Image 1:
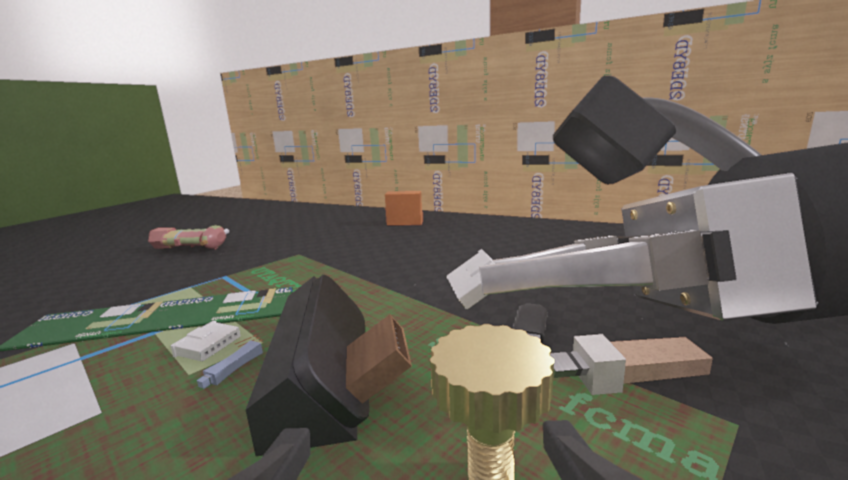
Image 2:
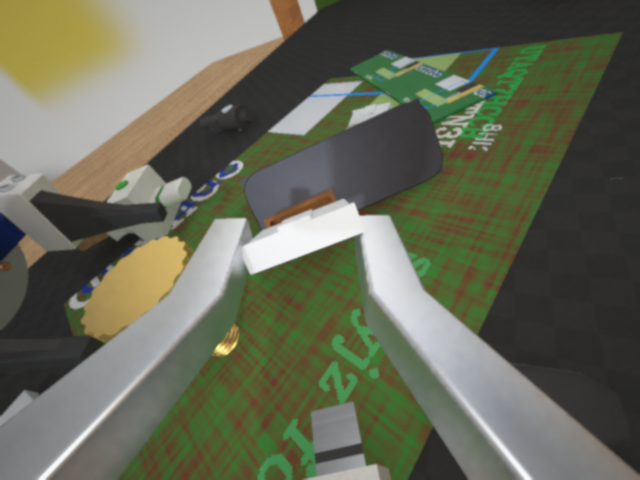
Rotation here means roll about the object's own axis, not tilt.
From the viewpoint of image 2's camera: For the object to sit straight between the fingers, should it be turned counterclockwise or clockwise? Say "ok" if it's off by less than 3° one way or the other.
Clockwise
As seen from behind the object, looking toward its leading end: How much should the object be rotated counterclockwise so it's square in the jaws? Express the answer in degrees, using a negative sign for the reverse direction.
-20.1
